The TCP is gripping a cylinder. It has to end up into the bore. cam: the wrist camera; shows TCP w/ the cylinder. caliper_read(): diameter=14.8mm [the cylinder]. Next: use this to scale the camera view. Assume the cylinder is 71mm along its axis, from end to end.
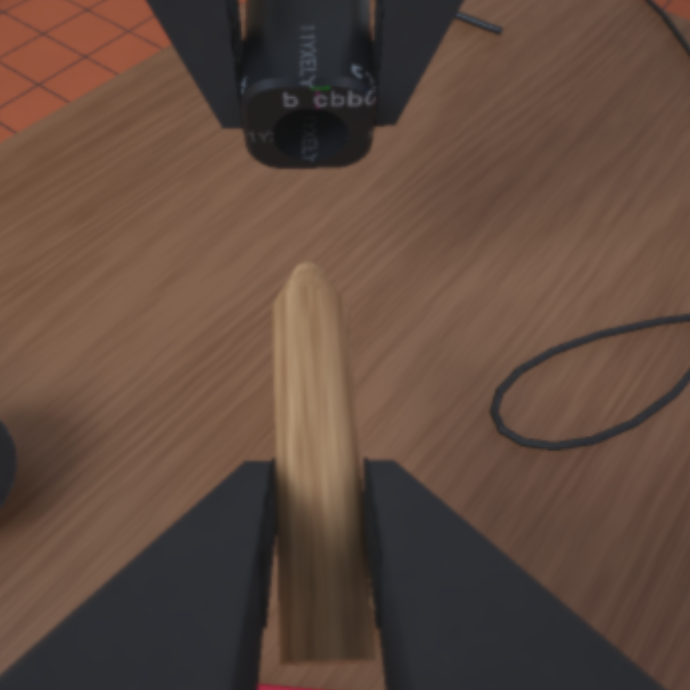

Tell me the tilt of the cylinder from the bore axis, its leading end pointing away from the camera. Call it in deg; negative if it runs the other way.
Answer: 1

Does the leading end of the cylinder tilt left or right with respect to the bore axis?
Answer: left

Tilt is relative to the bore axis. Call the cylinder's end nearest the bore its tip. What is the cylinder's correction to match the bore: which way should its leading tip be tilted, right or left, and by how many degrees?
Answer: Right, 2 degrees

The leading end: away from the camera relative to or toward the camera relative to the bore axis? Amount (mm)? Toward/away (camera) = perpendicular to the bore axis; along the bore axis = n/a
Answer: 5.1 mm away

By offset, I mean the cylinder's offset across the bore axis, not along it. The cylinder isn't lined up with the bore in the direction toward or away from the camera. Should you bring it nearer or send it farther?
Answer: Nearer

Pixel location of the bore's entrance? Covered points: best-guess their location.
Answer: [310, 135]

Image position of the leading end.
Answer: [307, 269]

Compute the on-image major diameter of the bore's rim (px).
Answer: 76

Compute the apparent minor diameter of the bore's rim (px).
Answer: 52

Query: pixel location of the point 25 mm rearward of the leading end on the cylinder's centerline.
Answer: [313, 384]

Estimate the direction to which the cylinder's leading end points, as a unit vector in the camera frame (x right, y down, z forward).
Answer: [-0.04, -0.89, 0.46]

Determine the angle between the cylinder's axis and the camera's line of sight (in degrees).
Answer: 58

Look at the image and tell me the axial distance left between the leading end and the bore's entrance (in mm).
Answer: 29.9

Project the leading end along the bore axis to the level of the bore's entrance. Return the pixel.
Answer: [307, 151]

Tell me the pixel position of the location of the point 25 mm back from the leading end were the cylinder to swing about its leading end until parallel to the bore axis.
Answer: [308, 386]
